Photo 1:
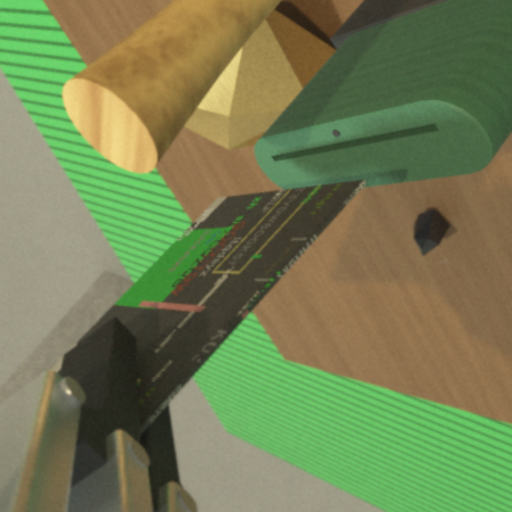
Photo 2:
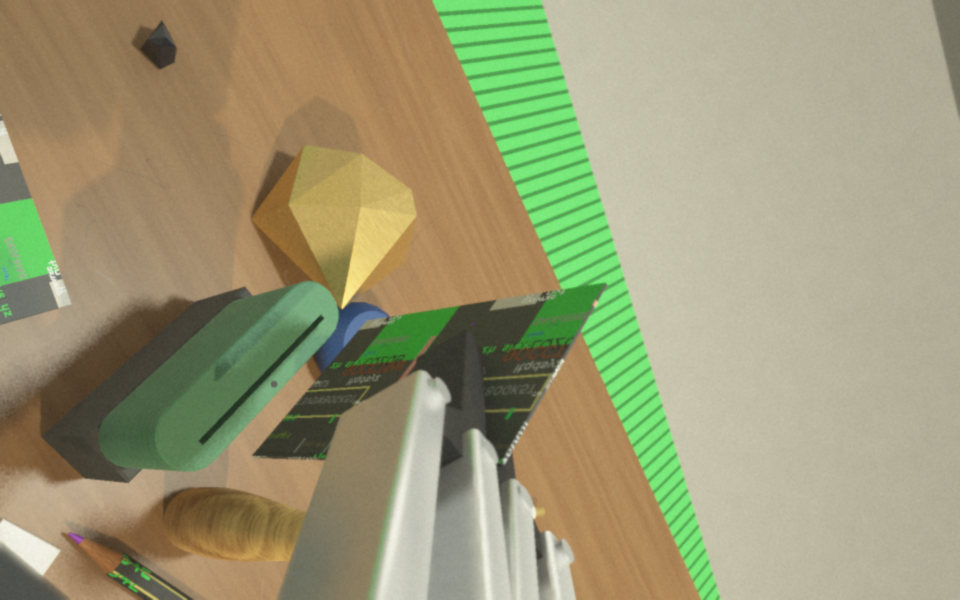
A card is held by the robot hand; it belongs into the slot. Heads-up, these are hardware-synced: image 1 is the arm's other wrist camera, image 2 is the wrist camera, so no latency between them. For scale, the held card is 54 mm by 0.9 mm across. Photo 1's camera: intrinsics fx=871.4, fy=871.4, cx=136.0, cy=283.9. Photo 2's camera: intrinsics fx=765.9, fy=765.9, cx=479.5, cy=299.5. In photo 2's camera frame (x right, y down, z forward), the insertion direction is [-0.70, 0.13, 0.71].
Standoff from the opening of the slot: 21.4 mm
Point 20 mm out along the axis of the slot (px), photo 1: (298, 202)
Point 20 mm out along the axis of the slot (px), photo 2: (301, 370)
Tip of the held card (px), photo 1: (283, 190)
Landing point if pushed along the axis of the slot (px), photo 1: (334, 128)
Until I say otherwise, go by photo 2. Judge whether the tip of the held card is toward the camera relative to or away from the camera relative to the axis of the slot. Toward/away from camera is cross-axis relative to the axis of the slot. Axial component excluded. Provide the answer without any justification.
Away
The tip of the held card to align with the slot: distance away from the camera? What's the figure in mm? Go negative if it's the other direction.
-2.7
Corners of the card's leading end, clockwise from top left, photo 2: (363, 323), (365, 325), (256, 454), (254, 451)
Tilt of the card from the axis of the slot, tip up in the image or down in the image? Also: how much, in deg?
1° up
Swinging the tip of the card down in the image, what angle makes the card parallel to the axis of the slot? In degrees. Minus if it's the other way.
1
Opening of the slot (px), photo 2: (266, 375)
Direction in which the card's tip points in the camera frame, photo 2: [-0.74, 0.12, 0.67]
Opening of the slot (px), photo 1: (345, 144)
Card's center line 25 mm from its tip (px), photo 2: (371, 379)
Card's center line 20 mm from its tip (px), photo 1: (227, 250)
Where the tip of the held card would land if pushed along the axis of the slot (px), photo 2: (275, 387)
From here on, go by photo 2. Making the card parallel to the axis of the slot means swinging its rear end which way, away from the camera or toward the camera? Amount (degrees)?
3° toward
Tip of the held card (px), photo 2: (314, 383)
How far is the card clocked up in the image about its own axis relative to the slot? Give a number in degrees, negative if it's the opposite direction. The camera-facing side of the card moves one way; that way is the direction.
-1
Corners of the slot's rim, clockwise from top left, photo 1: (271, 155), (432, 124), (437, 130), (275, 161)
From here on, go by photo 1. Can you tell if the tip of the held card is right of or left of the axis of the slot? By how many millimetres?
4.2 mm left
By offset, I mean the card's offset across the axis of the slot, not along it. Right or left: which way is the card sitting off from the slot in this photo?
left
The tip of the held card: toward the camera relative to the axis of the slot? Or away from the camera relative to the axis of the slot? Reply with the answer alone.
Toward
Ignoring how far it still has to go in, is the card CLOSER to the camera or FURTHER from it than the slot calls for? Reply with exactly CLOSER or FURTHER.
CLOSER
